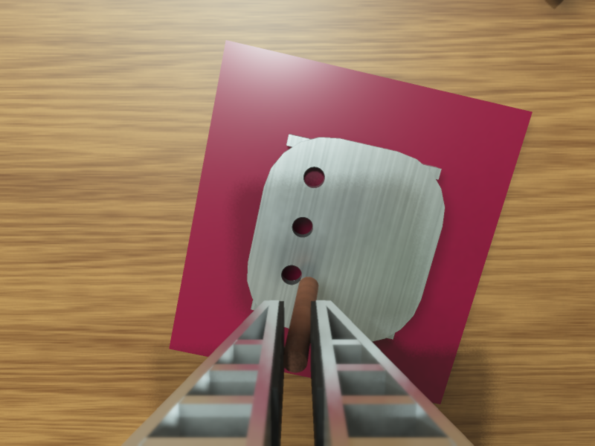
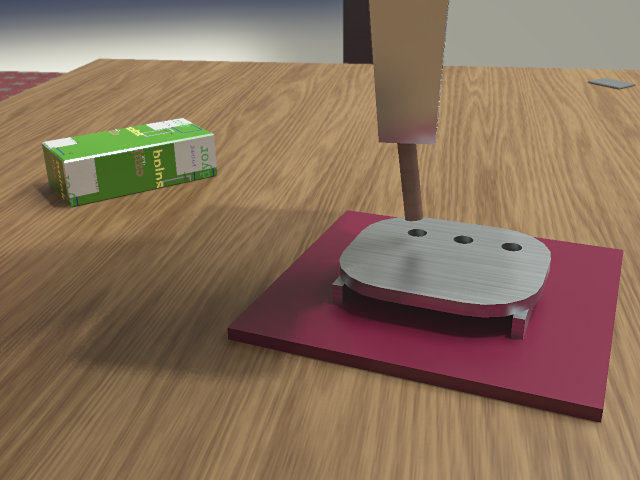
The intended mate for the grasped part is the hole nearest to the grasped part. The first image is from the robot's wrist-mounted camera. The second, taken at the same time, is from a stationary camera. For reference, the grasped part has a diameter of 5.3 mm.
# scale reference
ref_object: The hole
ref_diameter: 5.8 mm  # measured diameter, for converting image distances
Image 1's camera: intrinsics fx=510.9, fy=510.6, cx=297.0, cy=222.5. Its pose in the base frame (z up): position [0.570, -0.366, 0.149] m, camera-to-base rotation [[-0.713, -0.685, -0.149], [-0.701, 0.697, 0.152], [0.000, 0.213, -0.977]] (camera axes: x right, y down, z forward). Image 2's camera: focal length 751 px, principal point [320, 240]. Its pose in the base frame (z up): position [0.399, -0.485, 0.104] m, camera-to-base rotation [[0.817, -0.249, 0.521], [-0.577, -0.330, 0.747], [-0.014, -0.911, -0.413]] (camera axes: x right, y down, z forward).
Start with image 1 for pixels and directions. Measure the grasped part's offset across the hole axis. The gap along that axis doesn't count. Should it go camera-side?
Yes.

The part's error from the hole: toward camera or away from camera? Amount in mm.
Away from camera, 0.9 mm.

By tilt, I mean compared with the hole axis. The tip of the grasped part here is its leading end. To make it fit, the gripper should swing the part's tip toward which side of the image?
Left

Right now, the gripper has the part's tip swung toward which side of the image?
Right

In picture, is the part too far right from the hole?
Yes

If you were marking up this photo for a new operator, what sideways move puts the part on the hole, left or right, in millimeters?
Left, 4.6 mm

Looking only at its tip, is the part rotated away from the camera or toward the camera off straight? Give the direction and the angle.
Toward the camera, 8°

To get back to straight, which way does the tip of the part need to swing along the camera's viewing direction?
Away from the camera
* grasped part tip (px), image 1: [308, 285]
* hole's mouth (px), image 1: [291, 275]
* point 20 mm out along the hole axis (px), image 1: [290, 301]
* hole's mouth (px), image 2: [417, 232]
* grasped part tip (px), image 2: [414, 218]
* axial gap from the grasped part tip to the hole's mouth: 0.0065 m
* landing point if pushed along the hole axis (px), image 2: [413, 238]
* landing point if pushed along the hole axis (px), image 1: [308, 277]
